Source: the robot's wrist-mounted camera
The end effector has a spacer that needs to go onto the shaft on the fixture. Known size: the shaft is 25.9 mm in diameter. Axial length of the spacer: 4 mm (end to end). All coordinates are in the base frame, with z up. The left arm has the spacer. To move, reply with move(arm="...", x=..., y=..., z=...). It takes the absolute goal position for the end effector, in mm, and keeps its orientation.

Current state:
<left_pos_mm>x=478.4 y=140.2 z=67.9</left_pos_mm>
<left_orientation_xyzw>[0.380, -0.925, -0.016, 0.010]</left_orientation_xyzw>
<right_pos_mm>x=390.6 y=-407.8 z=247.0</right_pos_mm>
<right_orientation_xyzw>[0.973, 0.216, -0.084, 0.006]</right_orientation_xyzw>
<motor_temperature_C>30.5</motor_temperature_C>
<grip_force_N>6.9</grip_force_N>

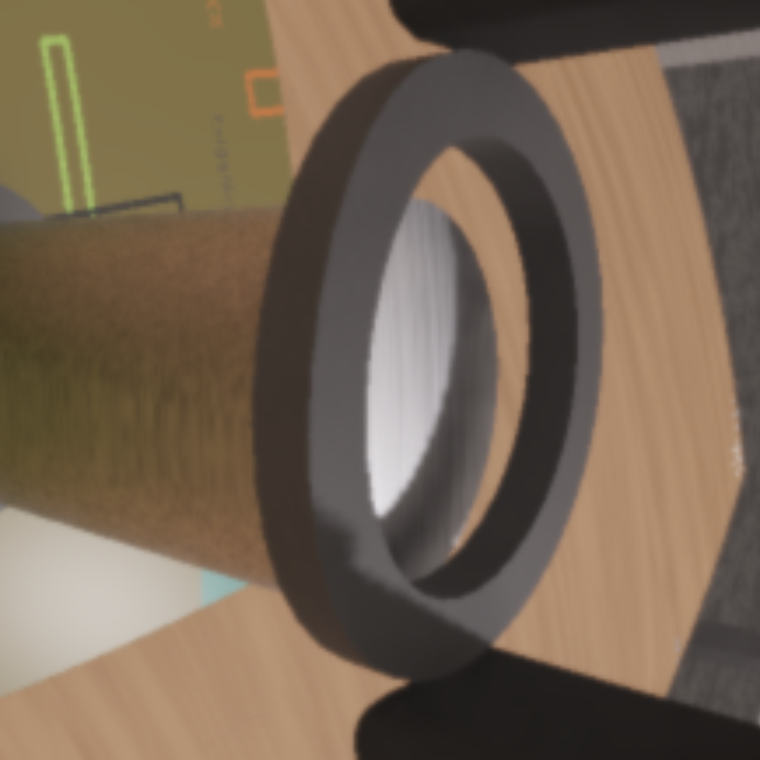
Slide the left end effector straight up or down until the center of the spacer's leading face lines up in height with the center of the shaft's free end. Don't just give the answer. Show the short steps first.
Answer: Now at x=478.4 y=140.2 z=67.9
Move by x=0.0 y=0.0 z=-2.0
x: 478.4 + 0.0 = 478.4
y: 140.2 + 0.0 = 140.2
z: 67.9 - 2.0 = 65.9
So: move(arm="left", x=478.4, y=140.2, z=65.9)
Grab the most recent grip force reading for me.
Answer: 6.9 N
